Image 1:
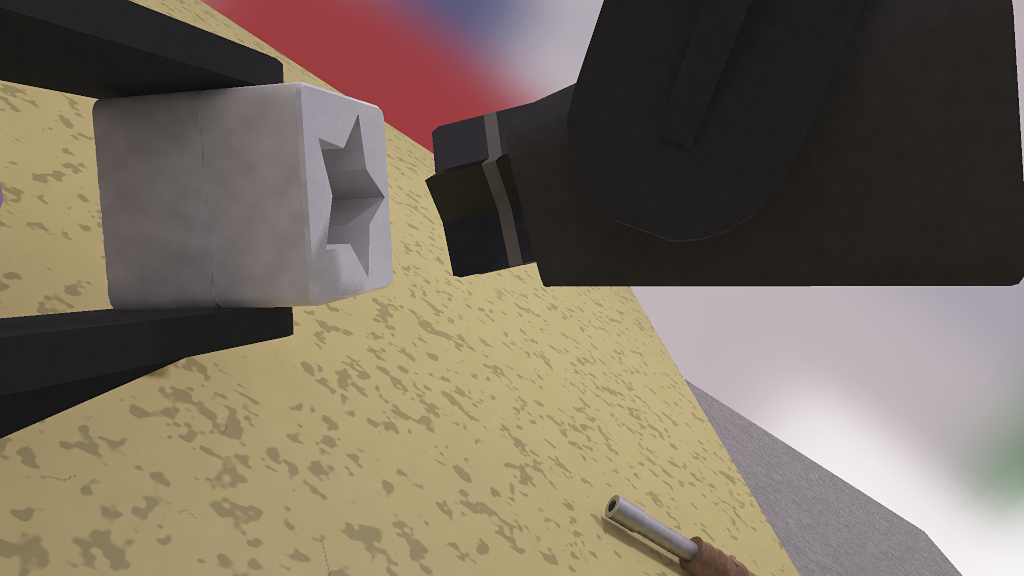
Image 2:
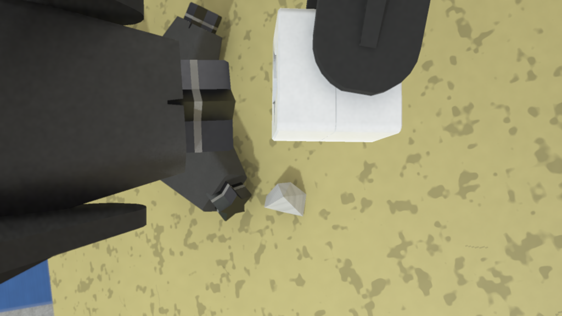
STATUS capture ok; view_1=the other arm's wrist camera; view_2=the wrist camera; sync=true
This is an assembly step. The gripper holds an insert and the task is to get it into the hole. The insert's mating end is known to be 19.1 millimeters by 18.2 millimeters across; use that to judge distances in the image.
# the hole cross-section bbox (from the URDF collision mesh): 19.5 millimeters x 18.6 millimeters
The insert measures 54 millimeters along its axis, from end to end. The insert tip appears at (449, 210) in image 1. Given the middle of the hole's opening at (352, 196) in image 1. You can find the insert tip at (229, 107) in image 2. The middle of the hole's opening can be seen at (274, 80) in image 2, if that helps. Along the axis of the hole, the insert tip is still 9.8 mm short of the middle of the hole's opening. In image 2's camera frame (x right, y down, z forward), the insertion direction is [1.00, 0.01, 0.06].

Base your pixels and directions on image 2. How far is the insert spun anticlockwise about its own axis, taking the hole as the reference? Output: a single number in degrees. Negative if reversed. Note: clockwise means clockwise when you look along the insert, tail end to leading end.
+16
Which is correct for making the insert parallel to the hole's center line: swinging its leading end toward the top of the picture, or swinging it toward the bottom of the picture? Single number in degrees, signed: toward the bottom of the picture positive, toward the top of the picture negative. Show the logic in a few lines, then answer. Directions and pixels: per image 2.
Leading end at (229, 107)
30 mm back along its center line: (80, 110)
If it were straight, that would be at (87, 104)
The difference has a component of 5.5 px toward the bottom of the picture
At about 4.86 px/mm, that's 5.5 / 4.86 = 1.1 mm
Its tail end leans asin(1.1 / 30) = 2° that way, so its leading end points toward the top of the picture
Answer: +2
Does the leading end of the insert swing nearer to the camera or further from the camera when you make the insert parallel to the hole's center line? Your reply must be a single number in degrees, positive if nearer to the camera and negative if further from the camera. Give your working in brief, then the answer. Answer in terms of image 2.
If it were straight, the insert would be seen about 93° from end-on
It's seen about 82° from end-on
Its tail end leans 93 - 82 = 11° nearer to the camera, so its leading end points further from the camera
Answer: +11
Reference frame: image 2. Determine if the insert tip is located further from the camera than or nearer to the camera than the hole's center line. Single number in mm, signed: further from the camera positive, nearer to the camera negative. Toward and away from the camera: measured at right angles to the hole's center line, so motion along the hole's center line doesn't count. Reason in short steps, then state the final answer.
Image 2: leading end at (229, 107), hole at (274, 80)
Image 1: leading end at (449, 210), hole at (352, 196)
Let g be the gap along the axis, d the offset away from image 2's camera, and s the offset downward in image 2
s ≈ 5.8 mm
In image 2 it looks 9.8 mm out along the axis: 1.0 g + 0.05 d = 9.8
In image 1 it looks 2.3 mm across the axis (down is positive): 0.97 d + 0.22 s = 2.3
Solving: g = 9.7 mm, d = 1.1 mm
Answer: +1.1
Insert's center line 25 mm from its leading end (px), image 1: (657, 161)
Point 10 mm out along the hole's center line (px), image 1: (436, 191)
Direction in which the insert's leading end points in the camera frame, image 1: [-0.97, 0.21, 0.15]
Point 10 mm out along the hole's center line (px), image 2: (227, 79)
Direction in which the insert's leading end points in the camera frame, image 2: [0.97, -0.05, 0.25]
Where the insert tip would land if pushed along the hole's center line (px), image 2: (274, 107)
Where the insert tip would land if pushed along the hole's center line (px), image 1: (372, 214)
